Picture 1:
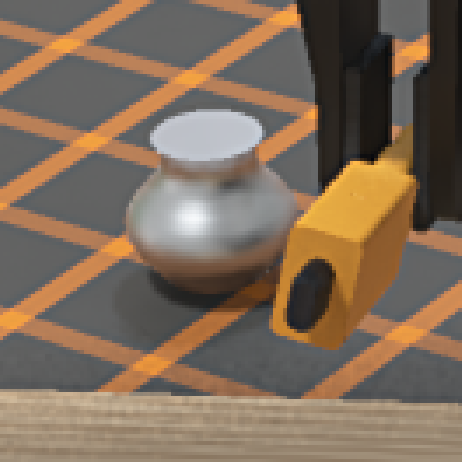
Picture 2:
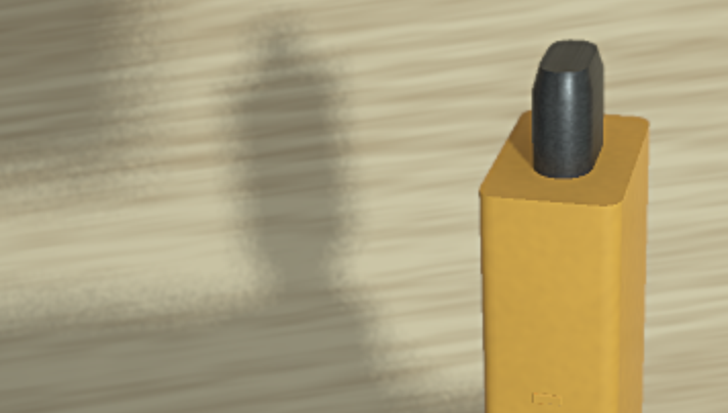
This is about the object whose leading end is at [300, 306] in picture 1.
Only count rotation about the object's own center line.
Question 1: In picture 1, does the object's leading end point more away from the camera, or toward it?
toward
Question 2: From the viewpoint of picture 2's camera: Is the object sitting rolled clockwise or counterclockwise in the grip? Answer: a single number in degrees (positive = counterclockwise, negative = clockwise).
-10.8
